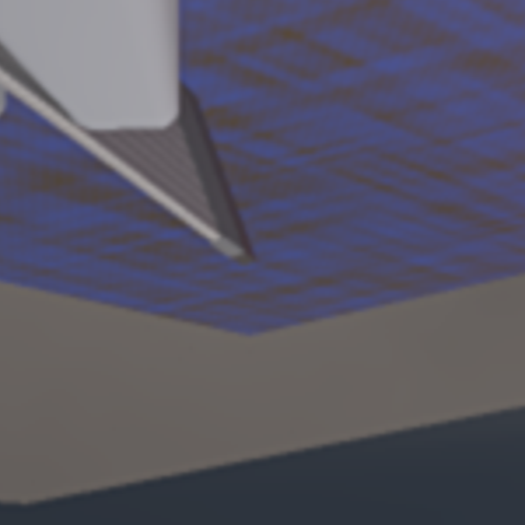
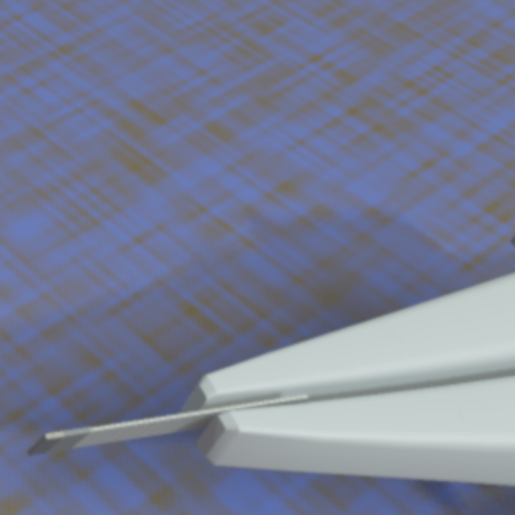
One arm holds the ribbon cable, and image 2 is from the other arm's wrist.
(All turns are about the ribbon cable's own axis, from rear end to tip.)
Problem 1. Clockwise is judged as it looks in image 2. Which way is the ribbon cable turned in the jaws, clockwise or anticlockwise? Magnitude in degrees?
Clockwise, 18°

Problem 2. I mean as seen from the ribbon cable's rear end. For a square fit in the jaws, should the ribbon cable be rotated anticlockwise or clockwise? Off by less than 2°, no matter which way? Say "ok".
Clockwise
